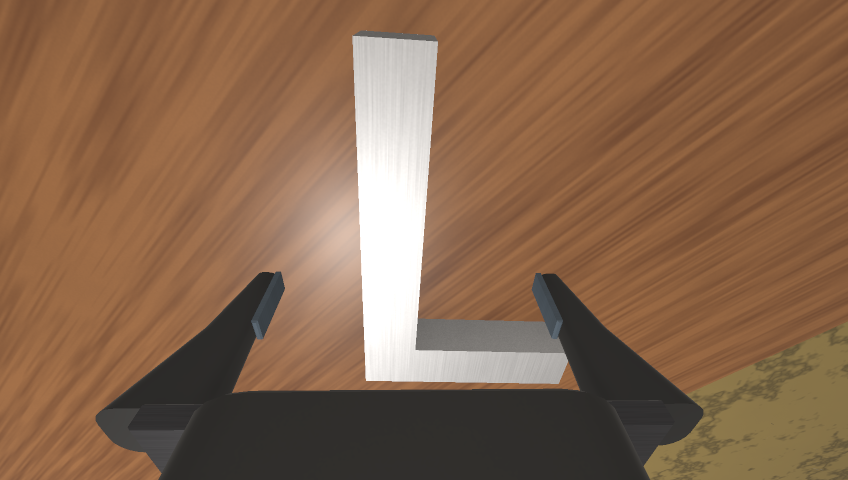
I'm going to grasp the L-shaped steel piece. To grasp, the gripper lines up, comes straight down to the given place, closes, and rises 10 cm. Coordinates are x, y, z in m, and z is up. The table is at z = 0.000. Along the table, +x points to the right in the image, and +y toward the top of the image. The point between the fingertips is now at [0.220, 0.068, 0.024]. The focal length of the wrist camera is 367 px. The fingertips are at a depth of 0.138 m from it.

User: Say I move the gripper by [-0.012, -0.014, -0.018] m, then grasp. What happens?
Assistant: It's held firmly, and lifts cleanly.
